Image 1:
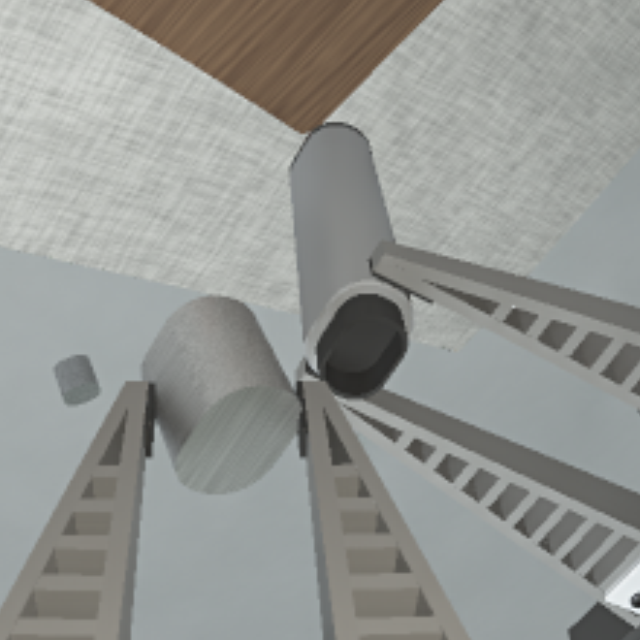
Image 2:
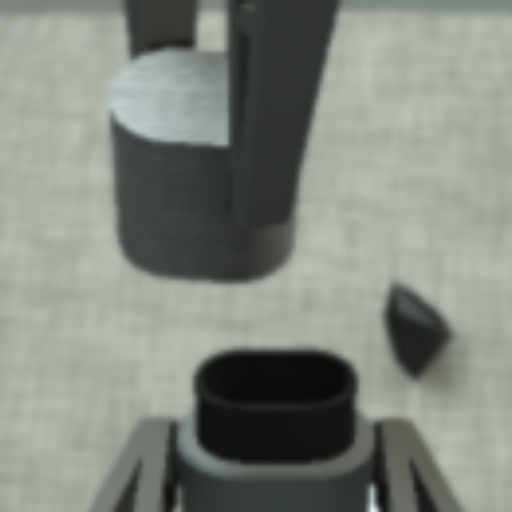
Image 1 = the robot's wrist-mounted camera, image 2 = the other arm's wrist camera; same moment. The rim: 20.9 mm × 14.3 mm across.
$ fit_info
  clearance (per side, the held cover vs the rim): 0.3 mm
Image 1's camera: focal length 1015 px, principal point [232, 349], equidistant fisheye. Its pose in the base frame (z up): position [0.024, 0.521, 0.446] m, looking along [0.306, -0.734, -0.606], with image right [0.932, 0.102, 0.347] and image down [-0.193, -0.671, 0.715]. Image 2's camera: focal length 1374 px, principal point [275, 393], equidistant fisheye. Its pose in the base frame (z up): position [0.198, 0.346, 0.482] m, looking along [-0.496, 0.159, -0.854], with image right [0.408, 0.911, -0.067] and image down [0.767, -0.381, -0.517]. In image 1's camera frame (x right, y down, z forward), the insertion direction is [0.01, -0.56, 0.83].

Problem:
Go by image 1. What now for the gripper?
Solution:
Swing the held cover's back end 17° left and 8° to the near side, pivoting on its leading end. Roll it 4° counterclockwise, as seen from its back end. Shift the held cover 32.2 mm right and 7.4 mm to the far side. Then slide it straight on.
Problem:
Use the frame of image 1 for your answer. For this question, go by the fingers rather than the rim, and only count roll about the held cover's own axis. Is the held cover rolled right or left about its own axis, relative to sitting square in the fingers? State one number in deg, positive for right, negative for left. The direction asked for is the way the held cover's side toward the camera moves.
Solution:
31
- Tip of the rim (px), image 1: [363, 358]
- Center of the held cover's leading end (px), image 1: [198, 349]
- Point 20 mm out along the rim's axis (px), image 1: [373, 420]
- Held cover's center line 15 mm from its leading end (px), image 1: [220, 400]
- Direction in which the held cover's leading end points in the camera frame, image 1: [-0.30, -0.62, 0.73]
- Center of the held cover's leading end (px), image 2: [206, 234]
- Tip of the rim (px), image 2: [275, 377]
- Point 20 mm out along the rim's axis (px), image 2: [275, 236]
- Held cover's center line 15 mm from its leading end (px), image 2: [207, 157]
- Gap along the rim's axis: 4.8 mm
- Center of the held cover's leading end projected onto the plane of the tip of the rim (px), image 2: [207, 263]
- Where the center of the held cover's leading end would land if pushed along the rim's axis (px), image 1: [199, 335]
